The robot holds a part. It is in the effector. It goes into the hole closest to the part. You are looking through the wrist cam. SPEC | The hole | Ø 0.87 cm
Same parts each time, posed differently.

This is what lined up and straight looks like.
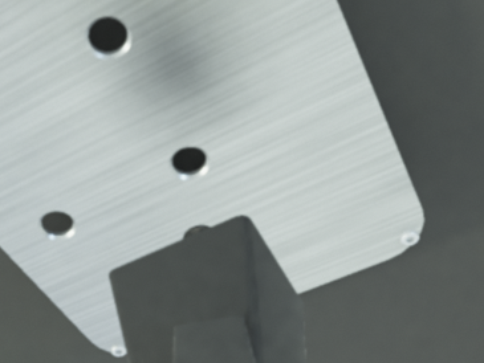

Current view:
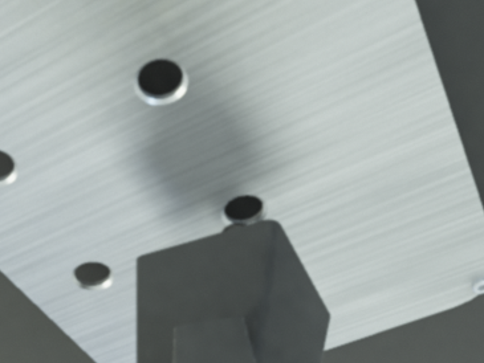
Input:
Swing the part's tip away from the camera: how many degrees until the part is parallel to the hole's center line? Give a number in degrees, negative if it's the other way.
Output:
-4
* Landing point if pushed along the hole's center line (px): [236, 223]
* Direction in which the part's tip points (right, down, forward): [0.19, -0.72, 0.67]

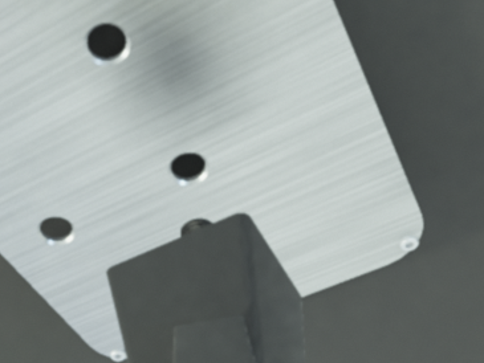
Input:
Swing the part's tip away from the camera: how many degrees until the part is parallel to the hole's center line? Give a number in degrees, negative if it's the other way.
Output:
3
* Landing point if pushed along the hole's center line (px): [187, 159]
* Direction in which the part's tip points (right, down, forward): [-0.02, -0.74, 0.68]

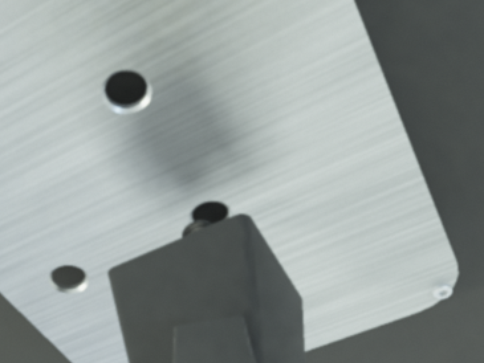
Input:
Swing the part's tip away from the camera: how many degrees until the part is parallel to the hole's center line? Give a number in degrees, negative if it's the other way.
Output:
1
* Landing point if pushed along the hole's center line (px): [195, 207]
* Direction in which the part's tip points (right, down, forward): [-0.01, -0.72, 0.69]

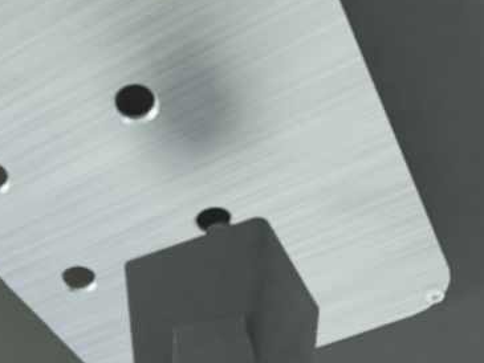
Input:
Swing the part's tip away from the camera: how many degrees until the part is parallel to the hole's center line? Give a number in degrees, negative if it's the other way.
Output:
0
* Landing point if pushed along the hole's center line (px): [216, 189]
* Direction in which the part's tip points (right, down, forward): [0.11, -0.72, 0.69]

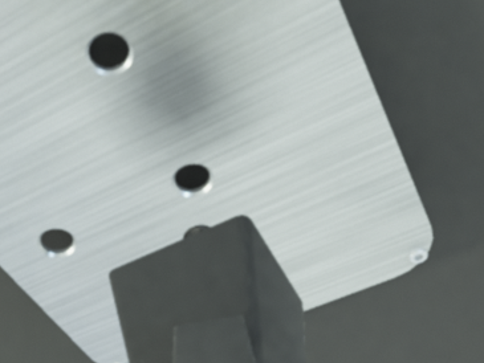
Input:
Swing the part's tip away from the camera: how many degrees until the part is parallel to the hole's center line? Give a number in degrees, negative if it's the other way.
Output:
0
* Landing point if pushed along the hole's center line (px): [191, 180]
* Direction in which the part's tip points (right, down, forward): [0.00, -0.70, 0.71]

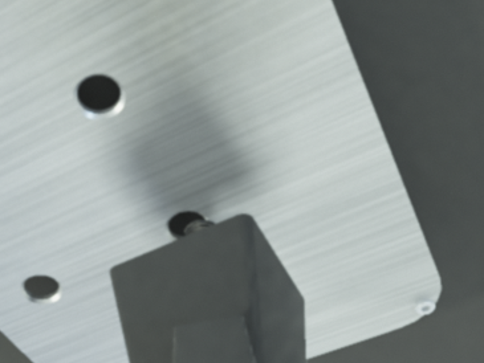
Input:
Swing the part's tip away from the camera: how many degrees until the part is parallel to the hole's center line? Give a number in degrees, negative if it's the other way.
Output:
2
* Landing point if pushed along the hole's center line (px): [200, 223]
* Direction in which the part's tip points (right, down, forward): [0.01, -0.73, 0.68]
